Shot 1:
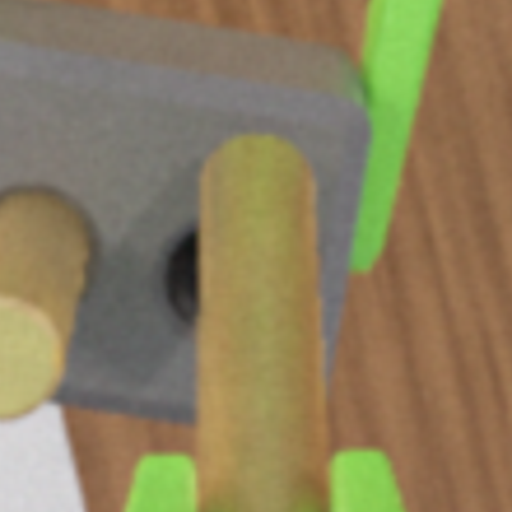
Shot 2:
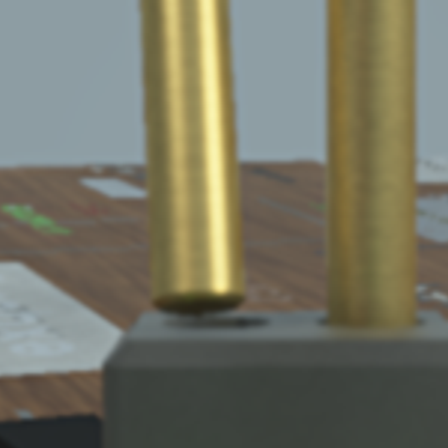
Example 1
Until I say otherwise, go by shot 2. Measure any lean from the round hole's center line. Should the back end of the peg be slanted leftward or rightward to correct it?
It should be slanted rightward.

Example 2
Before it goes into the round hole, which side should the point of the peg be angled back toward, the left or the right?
It should be angled back toward the left.

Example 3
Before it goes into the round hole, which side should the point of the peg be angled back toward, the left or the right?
It should be angled back toward the left.

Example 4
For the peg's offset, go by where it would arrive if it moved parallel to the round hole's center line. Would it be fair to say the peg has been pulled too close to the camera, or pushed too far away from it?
pulled

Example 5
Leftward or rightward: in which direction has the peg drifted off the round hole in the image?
Leftward

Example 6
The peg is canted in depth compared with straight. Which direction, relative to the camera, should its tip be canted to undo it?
Away from the camera
